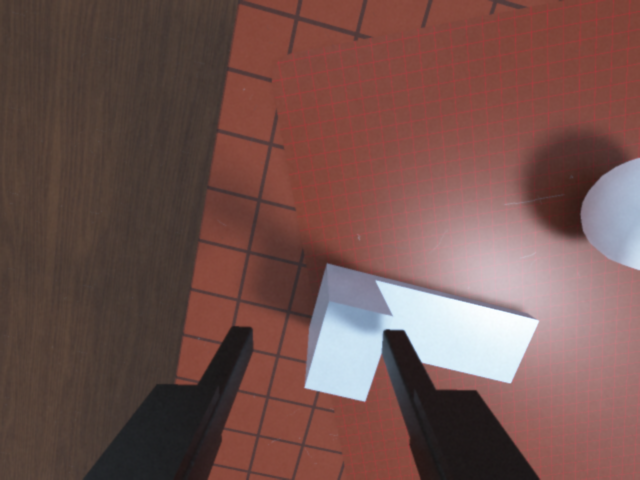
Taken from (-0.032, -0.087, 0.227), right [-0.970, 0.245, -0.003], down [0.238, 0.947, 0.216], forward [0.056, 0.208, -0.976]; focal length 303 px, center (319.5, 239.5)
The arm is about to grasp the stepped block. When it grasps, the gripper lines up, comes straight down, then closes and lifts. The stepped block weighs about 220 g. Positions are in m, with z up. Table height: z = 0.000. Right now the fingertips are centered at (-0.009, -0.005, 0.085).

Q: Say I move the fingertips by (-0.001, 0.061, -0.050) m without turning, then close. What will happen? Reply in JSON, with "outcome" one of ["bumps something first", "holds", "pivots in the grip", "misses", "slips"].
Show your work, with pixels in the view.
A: Open fingertips: (294, 377) and (386, 378)
Their height above the table: 0.035 m
Way in: clear.
Between the pads: nothing. They close 0.004 m to the side of it.
Answer: {"outcome": "misses"}

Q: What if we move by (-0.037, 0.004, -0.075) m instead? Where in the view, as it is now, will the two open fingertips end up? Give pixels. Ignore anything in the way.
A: (322, 279) and (411, 281)

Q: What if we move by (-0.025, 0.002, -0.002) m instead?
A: (299, 330) and (428, 332)

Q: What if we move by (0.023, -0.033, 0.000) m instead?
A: (190, 292) and (323, 295)

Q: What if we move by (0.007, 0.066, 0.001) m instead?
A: (274, 445) and (393, 447)
